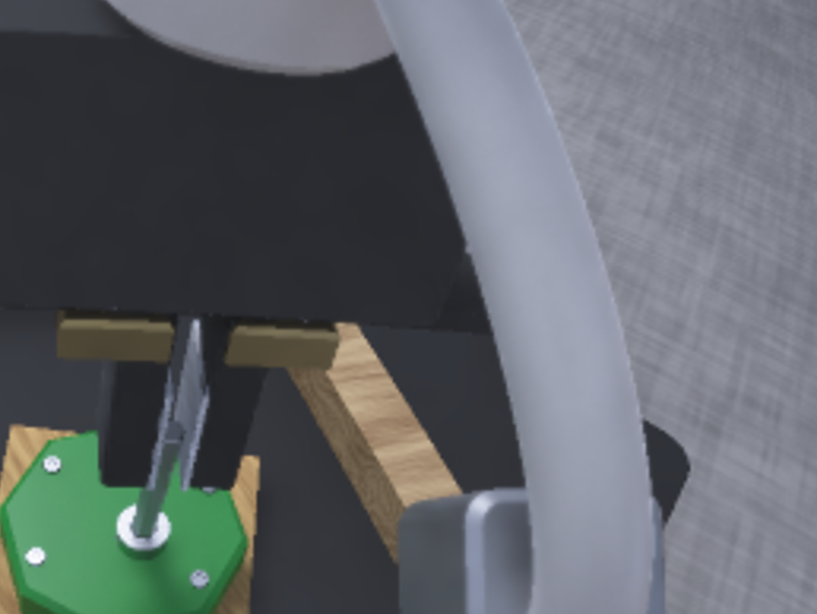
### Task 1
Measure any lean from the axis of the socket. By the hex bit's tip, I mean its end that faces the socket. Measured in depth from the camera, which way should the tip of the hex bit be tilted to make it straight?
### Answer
Toward the camera
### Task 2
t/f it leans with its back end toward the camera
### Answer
true
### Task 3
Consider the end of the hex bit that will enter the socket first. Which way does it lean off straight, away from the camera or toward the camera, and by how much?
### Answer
Away from the camera, 2.8°
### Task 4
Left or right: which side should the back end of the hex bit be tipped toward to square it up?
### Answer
Left
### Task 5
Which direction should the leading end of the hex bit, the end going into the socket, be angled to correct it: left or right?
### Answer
right
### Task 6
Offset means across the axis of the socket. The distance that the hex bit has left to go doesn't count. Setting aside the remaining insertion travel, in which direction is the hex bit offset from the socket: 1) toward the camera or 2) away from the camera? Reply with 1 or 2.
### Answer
1
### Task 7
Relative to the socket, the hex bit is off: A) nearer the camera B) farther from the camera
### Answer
A
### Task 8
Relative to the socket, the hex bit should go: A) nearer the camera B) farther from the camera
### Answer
B
